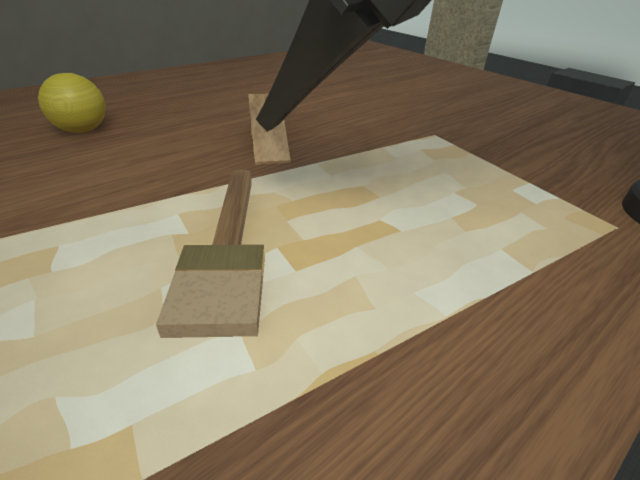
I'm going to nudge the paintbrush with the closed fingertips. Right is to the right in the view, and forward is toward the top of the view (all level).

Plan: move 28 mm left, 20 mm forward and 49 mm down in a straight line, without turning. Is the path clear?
Yes
